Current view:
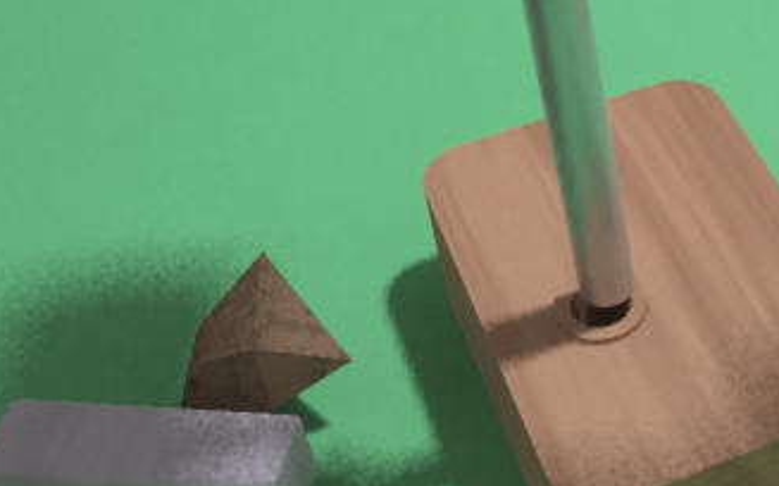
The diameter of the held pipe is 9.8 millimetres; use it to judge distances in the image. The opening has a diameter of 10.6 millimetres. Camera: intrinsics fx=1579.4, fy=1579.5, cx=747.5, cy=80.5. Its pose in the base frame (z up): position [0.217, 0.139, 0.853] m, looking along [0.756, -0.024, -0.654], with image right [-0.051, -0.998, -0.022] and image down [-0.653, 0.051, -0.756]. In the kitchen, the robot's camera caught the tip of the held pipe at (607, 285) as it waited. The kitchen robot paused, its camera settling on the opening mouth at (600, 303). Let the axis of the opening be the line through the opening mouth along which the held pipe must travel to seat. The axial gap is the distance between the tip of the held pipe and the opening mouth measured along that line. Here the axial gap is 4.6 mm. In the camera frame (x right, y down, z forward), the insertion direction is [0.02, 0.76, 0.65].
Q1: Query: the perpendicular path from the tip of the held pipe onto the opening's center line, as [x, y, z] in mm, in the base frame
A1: [0.0, 1.7, 0.0]
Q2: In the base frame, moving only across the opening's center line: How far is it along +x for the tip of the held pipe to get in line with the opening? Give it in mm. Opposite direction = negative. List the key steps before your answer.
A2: Move right ≈ -1.6 mm, along [0.11, -0.99, 0.00]
Move farther from the camera ≈ 0.2 mm, along [0.99, 0.11, 0.00]
x: -1.6 × 0.11 + 0.2 × 0.99 = 0.0 mm
Answer: 0.0
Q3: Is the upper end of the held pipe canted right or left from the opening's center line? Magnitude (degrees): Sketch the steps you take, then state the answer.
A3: Leading end at (607, 285)
50 mm back along its center line: (568, 71)
If it were straight, that would be at (581, 67)
The difference has a component of 13.0 px left
At about 6.54 px/mm, that's 13.0 / 6.54 = 2.0 mm
Its upper end leans asin(2.0 / 50) = 2° that way, so its leading end points right
Answer: Left, 2°
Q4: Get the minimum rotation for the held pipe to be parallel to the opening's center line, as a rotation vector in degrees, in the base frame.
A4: [2, 1, 0]
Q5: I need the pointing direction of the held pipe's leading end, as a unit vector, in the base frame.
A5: [0.02, -0.04, -1.00]
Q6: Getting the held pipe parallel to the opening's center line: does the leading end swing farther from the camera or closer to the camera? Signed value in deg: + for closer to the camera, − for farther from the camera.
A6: 1
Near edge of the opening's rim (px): (602, 325)
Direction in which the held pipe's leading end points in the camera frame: [0.06, 0.74, 0.67]
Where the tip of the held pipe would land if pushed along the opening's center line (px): (609, 302)
